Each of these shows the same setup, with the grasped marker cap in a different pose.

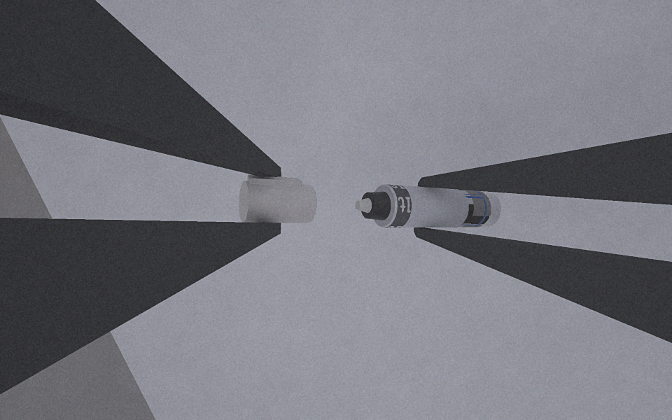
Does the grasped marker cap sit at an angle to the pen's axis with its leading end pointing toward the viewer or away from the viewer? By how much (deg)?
0.5 degrees toward

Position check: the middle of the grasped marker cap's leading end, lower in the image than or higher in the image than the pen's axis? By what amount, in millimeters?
0 mm

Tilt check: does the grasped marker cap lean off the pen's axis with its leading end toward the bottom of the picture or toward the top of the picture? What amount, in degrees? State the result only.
0.4 degrees down

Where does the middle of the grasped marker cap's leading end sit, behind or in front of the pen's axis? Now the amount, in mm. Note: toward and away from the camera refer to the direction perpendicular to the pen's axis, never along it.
7 mm behind

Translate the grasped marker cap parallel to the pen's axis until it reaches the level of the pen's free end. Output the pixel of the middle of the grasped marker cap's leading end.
[349, 205]

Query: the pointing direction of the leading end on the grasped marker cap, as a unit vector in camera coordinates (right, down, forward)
[0.89, 0.03, 0.46]

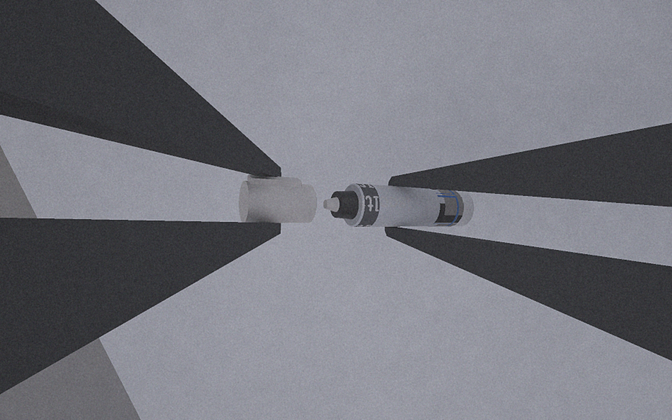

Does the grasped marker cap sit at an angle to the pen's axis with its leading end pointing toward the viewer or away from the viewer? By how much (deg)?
0.0 degrees

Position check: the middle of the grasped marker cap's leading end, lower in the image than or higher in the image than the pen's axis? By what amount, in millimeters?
0 mm

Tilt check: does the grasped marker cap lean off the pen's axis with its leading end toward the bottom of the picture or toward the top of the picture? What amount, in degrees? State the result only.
0.0 degrees

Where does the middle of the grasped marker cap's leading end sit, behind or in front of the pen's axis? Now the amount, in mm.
0 mm

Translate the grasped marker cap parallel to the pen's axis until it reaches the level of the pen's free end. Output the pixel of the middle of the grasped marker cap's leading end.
[325, 204]

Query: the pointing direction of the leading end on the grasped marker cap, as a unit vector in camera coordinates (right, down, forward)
[0.88, 0.02, 0.47]

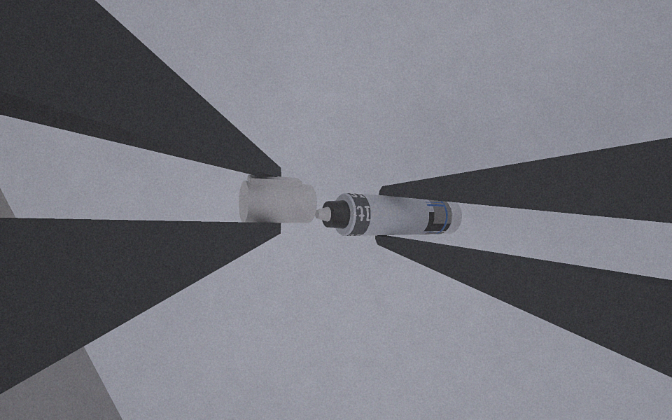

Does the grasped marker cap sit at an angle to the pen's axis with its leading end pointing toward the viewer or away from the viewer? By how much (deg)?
2.1 degrees toward

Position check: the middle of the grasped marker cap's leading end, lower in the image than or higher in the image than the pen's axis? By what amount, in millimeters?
5 mm higher

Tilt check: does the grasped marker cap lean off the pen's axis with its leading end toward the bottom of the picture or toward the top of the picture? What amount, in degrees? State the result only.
0.1 degrees up

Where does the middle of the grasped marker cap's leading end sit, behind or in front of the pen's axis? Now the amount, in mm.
3 mm in front

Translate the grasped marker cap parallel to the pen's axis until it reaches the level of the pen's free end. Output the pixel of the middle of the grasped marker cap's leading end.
[320, 204]

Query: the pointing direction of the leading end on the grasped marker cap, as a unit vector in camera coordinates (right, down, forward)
[0.88, 0.02, 0.47]
